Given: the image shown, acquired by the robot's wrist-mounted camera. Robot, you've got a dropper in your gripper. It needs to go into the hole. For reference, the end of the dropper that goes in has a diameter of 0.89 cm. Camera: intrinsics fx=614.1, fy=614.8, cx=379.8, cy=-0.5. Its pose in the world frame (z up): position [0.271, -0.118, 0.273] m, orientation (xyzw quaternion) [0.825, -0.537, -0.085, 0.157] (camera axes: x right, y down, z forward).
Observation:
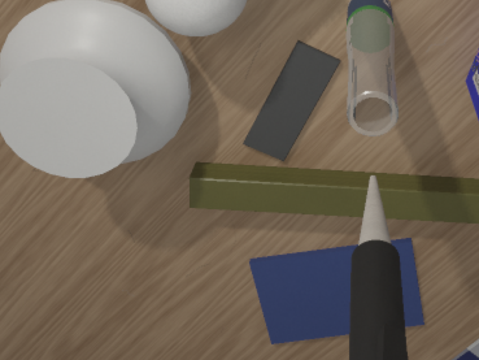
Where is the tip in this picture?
(373, 177)
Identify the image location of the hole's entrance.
(372, 114)
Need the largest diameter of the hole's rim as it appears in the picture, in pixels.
39 px
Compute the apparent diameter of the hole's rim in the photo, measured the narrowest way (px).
34 px
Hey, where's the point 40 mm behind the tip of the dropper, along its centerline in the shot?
(376, 288)
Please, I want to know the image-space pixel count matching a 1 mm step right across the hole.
3.0
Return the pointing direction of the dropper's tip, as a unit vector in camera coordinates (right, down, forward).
[-0.03, -0.35, 0.94]
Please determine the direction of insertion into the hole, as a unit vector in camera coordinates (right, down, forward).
[-0.03, -0.35, 0.94]
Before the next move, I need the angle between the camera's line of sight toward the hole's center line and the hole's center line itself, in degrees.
31 degrees
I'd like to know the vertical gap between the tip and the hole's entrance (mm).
31.1 mm
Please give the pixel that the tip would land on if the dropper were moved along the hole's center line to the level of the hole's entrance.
(371, 119)
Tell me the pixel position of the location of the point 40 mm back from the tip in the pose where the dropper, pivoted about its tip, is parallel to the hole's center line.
(376, 288)
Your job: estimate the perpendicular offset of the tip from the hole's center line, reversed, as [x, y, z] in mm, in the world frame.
[1.9, 0.4, 0.0]
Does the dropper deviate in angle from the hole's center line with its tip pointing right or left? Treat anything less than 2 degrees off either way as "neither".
neither
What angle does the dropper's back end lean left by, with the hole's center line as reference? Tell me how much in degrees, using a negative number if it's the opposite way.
0
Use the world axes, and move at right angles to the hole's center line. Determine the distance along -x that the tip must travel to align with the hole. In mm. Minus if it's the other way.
-1.9
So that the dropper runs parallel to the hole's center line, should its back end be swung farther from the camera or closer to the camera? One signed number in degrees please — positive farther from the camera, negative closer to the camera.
0
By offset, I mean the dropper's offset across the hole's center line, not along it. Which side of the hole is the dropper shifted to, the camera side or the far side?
The far side, 1.9 mm.
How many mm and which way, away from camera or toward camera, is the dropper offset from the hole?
1.9 mm away from the camera.
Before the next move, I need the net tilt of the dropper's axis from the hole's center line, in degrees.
0 degrees
